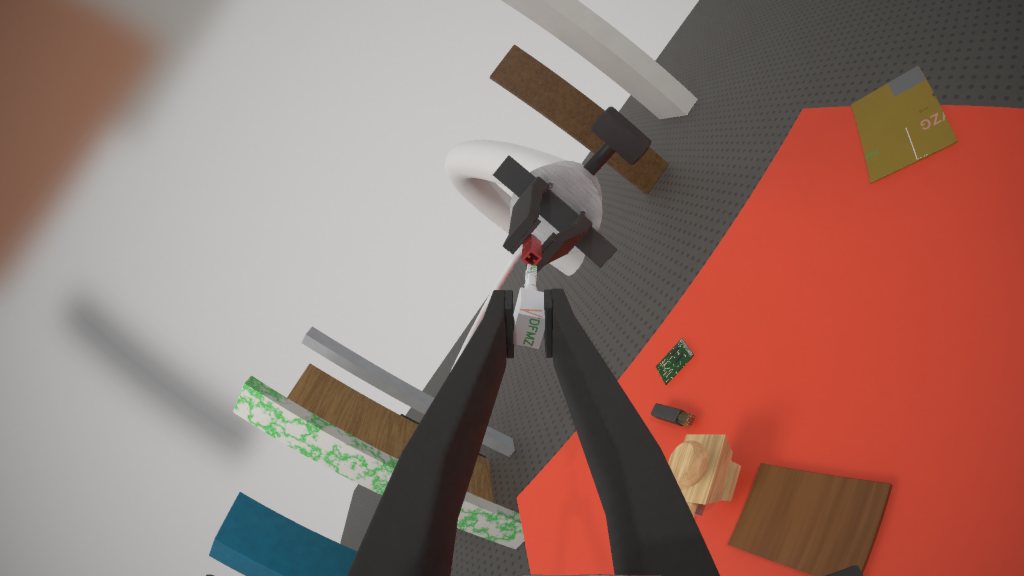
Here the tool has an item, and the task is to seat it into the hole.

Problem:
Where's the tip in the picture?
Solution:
(531, 268)
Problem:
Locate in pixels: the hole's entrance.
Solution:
(531, 258)
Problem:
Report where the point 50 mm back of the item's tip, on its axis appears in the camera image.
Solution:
(528, 328)
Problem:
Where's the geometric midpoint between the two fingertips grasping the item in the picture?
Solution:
(528, 314)
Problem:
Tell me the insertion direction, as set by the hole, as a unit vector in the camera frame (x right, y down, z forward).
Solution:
[0.05, -0.43, 0.90]
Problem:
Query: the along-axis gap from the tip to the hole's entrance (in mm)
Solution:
12.5 mm
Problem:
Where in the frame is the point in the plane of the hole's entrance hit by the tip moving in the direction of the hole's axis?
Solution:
(531, 258)
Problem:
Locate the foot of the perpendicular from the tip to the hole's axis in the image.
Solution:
(531, 268)
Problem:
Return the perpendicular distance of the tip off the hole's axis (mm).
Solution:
0.1 mm
